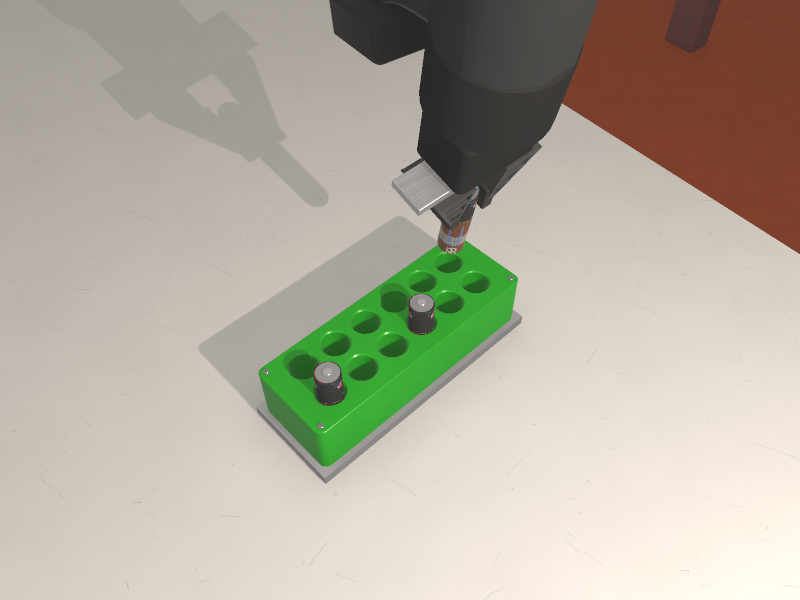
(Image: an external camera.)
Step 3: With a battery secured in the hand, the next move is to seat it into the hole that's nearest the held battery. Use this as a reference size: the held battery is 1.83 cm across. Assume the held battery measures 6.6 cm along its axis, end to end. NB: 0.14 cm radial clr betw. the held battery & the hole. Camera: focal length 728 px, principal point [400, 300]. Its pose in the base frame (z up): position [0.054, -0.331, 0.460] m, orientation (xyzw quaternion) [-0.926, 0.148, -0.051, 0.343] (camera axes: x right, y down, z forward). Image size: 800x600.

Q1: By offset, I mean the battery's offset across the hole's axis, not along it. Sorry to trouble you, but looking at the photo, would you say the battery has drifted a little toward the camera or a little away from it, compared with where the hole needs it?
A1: away
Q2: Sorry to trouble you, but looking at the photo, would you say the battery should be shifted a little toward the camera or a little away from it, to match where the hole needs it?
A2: toward
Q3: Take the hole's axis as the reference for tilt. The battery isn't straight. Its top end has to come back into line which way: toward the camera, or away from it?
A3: away
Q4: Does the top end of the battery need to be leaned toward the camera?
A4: No
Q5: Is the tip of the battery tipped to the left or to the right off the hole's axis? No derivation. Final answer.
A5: left
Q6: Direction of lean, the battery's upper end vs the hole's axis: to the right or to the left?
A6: right
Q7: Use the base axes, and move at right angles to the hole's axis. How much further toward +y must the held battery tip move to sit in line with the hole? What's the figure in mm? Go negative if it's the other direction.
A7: -2
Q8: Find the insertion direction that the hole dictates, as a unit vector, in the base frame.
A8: [0.00, 0.00, -1.00]
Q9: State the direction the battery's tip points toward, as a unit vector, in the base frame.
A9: [0.02, 0.29, -0.96]
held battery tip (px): [450, 242]
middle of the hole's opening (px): [448, 301]
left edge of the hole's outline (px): [434, 300]
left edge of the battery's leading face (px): [437, 240]
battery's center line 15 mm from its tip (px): [453, 231]
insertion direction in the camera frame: [0.01, 0.65, 0.76]
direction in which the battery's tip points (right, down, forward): [-0.06, 0.41, 0.91]
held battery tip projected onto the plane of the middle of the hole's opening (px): [447, 299]
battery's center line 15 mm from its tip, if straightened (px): [451, 225]
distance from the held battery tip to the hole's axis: 2 mm
